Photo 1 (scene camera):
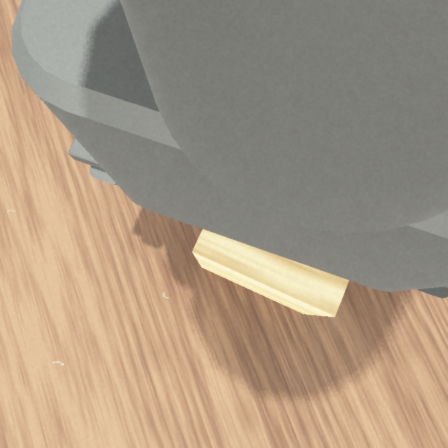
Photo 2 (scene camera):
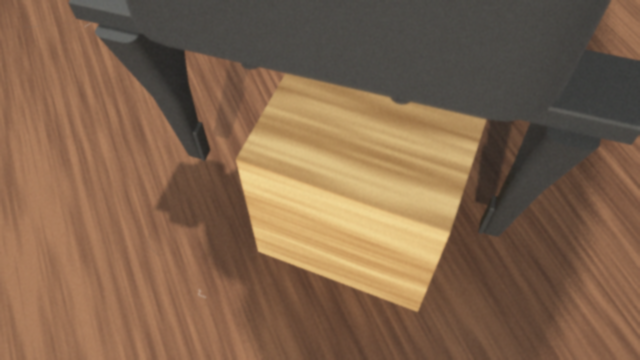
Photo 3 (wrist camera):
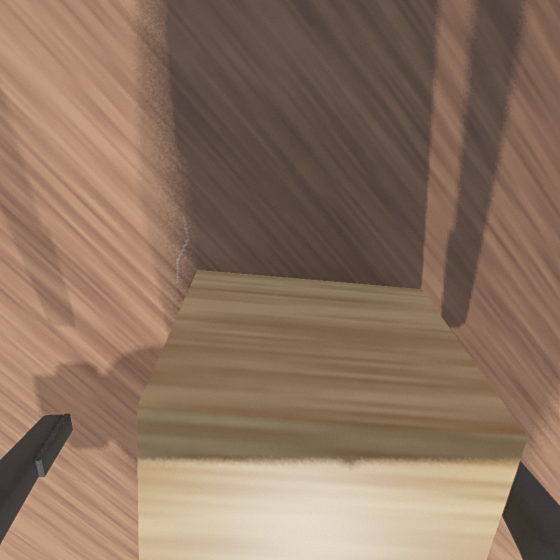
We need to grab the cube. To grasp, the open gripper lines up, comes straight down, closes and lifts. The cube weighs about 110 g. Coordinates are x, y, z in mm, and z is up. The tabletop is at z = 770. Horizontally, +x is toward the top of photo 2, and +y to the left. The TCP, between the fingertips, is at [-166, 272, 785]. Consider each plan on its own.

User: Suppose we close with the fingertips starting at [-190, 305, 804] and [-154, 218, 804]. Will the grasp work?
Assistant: No

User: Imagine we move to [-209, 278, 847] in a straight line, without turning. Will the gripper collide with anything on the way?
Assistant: No

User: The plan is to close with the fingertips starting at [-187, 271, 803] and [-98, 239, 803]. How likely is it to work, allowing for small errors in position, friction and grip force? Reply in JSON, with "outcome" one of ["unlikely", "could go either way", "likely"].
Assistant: {"outcome": "unlikely"}

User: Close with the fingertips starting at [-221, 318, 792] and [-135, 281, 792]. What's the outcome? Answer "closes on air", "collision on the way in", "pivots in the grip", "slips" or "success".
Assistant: collision on the way in

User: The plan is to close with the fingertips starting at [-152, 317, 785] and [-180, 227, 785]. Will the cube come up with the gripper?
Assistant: Yes.

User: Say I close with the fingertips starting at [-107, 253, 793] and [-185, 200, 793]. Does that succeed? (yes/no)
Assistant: no

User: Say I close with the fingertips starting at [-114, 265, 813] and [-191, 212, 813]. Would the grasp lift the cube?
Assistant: No

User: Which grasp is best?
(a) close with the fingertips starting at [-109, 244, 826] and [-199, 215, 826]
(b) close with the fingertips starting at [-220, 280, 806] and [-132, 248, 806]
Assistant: (b)
